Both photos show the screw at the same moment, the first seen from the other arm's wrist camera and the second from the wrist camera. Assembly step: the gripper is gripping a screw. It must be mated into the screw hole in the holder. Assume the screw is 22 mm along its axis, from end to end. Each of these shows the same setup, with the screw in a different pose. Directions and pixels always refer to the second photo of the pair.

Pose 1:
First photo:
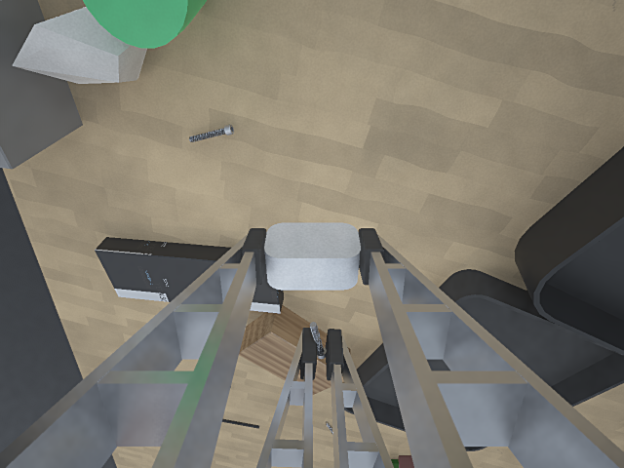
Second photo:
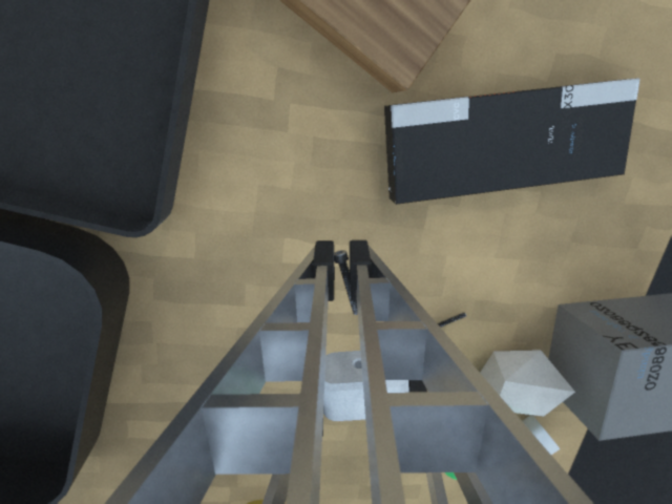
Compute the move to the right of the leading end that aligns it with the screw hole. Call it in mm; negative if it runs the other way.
-0.6
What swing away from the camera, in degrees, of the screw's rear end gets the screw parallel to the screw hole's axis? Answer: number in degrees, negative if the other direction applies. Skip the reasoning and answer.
-4
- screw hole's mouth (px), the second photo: [359, 363]
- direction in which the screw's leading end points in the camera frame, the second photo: [0.27, 0.91, 0.33]

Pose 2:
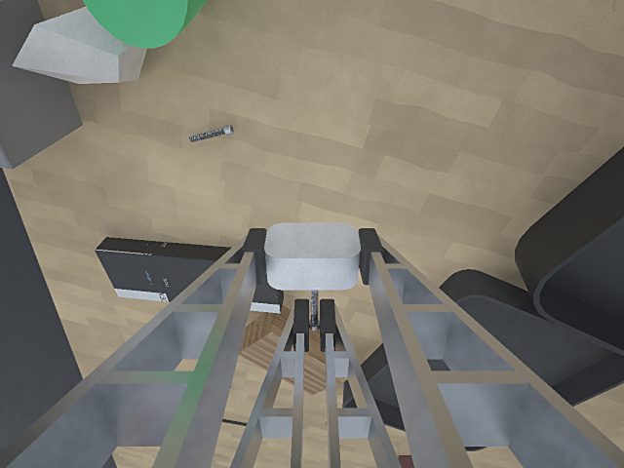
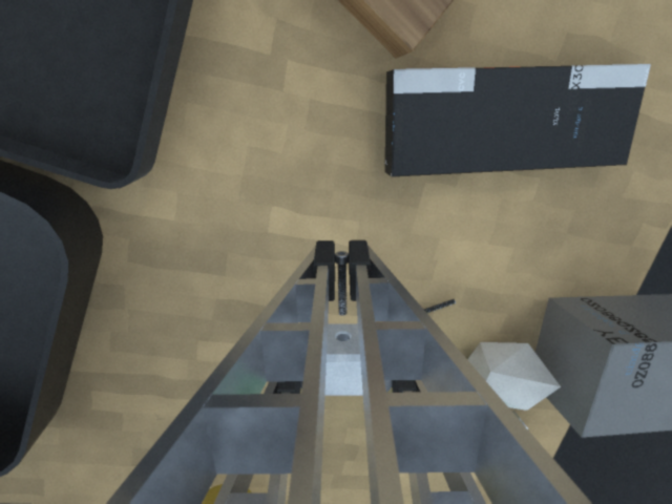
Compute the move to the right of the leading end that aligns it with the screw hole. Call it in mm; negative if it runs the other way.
0.0
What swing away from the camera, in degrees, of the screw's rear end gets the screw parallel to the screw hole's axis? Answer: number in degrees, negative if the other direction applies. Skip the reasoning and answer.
0
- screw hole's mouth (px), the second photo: [343, 336]
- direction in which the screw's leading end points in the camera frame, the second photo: [0.02, 0.91, 0.41]
